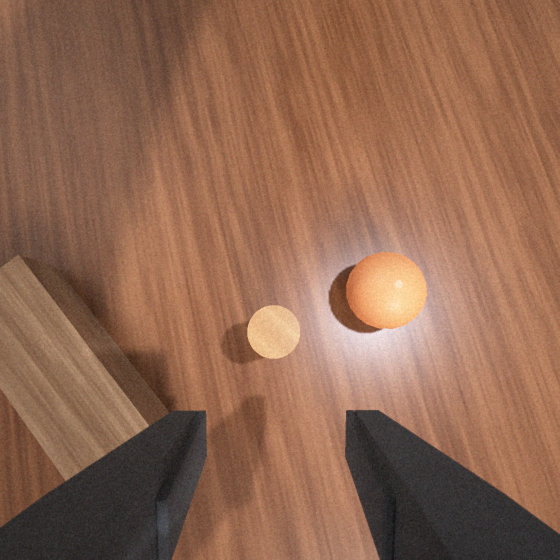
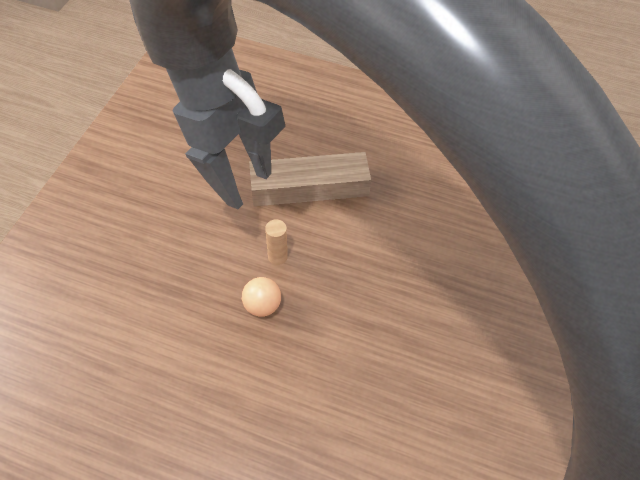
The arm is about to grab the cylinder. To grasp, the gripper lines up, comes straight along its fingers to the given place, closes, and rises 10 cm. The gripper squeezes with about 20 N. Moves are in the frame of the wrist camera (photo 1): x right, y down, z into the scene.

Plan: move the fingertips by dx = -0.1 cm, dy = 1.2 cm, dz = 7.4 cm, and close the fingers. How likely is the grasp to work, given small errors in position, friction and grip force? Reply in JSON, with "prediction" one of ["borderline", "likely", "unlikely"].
{"prediction": "unlikely"}

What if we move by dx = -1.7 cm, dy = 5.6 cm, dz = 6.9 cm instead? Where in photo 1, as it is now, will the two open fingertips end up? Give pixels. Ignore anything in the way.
(201, 485) and (281, 485)

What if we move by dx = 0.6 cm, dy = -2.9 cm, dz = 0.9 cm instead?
(233, 322) and (358, 322)

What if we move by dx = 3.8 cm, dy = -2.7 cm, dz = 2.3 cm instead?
(331, 322) and (442, 323)

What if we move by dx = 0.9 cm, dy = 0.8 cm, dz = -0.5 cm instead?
(235, 472) and (382, 471)
